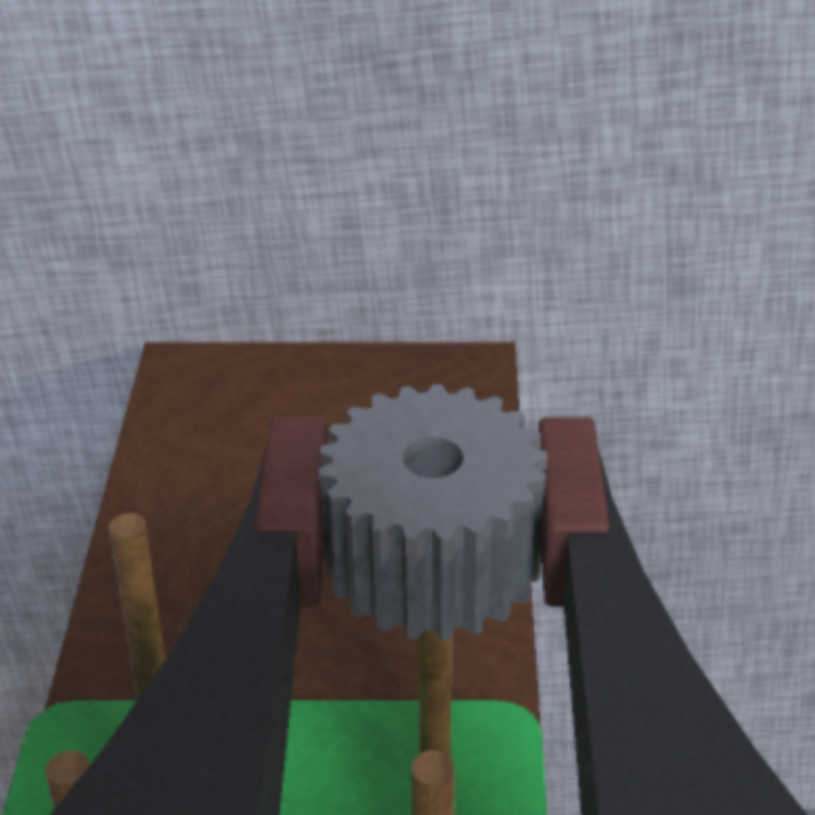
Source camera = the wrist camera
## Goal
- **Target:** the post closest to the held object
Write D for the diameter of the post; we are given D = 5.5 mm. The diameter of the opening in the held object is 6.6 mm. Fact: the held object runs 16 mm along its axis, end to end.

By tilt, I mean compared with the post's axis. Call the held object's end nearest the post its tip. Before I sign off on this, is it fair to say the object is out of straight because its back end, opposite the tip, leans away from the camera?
No
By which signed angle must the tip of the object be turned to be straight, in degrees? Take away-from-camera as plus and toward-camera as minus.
-4°
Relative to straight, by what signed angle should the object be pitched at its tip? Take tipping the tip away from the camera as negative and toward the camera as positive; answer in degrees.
+4°
